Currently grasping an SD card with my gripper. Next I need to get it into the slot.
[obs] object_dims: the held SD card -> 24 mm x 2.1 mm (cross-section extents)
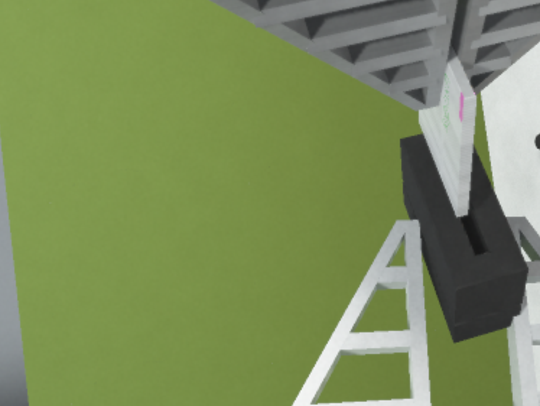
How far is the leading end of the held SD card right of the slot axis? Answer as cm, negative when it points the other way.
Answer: -0.4

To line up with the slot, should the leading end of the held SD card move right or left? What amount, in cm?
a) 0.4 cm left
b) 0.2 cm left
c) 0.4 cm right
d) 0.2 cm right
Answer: c

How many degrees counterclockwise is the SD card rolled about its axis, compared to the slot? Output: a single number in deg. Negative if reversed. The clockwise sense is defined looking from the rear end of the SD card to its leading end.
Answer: 0

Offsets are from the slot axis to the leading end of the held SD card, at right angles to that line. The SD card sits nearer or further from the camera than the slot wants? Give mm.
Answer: Further, 6 mm.

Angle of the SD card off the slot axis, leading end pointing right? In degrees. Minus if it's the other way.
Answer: -1

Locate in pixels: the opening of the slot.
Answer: (460, 198)

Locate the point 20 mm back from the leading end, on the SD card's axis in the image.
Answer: (443, 94)

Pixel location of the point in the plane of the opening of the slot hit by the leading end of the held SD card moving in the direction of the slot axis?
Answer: (441, 173)

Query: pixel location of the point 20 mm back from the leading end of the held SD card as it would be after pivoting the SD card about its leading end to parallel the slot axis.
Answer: (442, 95)

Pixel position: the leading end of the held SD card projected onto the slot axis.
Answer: (460, 191)
